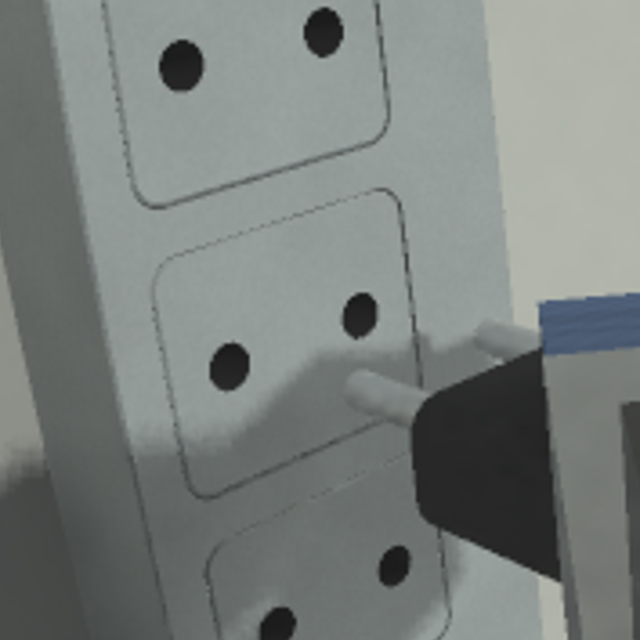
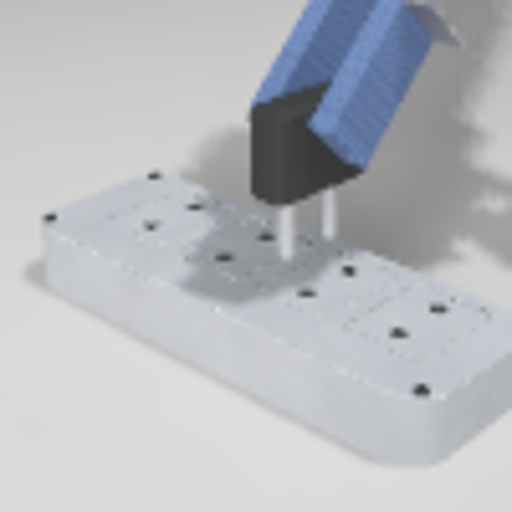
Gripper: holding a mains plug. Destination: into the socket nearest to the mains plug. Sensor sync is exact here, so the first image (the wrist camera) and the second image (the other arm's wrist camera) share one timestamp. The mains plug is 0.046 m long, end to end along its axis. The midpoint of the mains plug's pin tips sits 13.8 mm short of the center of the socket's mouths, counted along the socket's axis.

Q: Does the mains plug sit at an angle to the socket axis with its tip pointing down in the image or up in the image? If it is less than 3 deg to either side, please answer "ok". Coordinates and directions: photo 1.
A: ok
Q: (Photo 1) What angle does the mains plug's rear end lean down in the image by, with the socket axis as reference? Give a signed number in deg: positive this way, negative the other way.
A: 2
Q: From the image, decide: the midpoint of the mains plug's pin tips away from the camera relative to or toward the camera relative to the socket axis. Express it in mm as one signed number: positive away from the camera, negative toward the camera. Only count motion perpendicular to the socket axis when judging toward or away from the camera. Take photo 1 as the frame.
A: 7
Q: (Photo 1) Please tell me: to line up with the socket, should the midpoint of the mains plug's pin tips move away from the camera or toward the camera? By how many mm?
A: Toward, 7 mm
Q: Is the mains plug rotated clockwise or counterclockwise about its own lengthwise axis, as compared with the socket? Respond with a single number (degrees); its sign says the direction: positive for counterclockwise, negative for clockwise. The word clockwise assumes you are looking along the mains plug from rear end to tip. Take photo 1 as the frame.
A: 0
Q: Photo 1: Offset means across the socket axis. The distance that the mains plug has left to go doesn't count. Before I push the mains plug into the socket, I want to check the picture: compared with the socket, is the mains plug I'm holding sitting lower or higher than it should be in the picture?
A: higher
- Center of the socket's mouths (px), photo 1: (297, 340)
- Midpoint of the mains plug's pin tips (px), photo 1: (423, 360)
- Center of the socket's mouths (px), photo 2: (328, 281)
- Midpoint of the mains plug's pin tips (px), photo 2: (308, 245)
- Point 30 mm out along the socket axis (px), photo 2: (330, 189)
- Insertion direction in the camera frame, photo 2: [-0.02, 0.85, 0.53]
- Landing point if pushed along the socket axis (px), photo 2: (308, 287)
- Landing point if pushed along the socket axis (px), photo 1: (345, 338)
